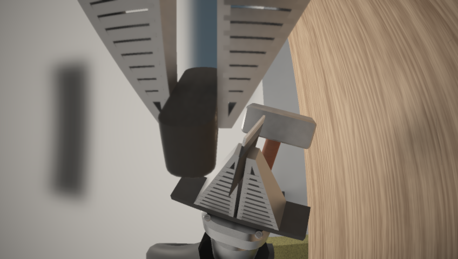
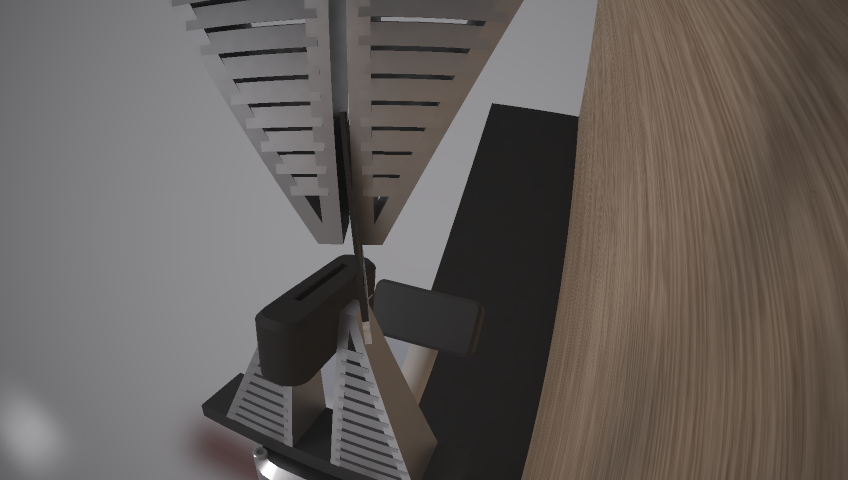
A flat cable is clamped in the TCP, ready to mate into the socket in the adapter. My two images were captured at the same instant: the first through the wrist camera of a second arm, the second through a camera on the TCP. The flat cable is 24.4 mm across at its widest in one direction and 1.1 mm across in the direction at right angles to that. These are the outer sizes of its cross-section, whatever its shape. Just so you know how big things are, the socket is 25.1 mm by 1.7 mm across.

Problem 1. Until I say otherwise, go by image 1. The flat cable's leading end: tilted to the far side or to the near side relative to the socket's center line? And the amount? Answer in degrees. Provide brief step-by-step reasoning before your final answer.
Leading end at (255, 125)
30 mm back along its center line: (241, 174)
If it were straight, that would be at (250, 176)
The difference has a component of 1.0 px to the far side
At about 1.32 px/mm, that's 1.0 / 1.32 = 0.8 mm
Its tail end leans asin(0.8 / 30) = 2° that way, so its leading end points to the near side
So: Near side, 2°
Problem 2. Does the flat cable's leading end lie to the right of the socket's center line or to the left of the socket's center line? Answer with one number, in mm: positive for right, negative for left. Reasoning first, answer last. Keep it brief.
Leading end at (255, 125), socket at (195, 136)
Gap along the axis ≈ 9.4 mm
Pushed straight in, it lands at (257, 105)
Its miss has a component of 60.9 px right
Scale that way ≈ 2.73 px/mm
Offset = 60.9 / 2.73 = 22.3 mm
So: 22.3
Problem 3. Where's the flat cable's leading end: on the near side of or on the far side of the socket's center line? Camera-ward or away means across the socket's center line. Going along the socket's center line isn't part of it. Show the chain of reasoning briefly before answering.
Image 1: leading end at (255, 125), socket at (195, 136)
Image 2: leading end at (366, 309), socket at (323, 279)
Let g be the gap along the axis, d the offset away from image 1's camera, and s the offset to the right in image 1
s ≈ 22.3 mm
In image 1 it looks -2.8 mm out along the axis: 0.84 g - 0.53 d + 0.1 s = -2.8
In image 2 it looks 7.8 mm across the axis (right is positive): -0.48 d + 0.88 s = 7.8
Solving: g = 9.6 mm, d = 24.6 mm
So: Far side
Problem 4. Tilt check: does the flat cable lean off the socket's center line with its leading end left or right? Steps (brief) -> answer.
Leading end at (255, 125)
30 mm back along its center line: (241, 174)
If it were straight, that would be at (250, 176)
The difference has a component of 9.4 px left
At about 1.96 px/mm, that's 9.4 / 1.96 = 4.8 mm
Its tail end leans asin(4.8 / 30) = 9° that way, so its leading end points right
So: Right
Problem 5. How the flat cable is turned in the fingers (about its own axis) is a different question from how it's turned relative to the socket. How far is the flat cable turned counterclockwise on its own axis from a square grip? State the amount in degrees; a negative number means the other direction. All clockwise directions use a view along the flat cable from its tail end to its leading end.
7
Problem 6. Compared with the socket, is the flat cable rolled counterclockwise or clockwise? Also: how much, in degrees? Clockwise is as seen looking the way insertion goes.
Counterclockwise, 27°
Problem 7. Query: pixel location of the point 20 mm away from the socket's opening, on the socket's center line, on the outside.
(198, 180)
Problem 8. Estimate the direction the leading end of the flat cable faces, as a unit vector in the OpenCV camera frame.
[0.18, -0.84, -0.52]
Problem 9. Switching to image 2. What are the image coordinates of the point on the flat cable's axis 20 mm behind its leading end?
(353, 201)
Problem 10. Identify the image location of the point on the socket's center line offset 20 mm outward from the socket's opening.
(324, 204)
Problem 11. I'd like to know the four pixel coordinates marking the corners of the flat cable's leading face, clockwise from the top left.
(361, 283), (367, 282), (372, 343), (365, 344)
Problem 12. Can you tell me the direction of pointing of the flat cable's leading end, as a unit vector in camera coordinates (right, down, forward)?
[0.06, 0.95, 0.30]
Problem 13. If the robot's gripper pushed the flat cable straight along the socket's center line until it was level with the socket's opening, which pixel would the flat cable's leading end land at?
(364, 351)
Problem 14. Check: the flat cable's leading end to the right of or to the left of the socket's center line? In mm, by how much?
Right, 9.3 mm
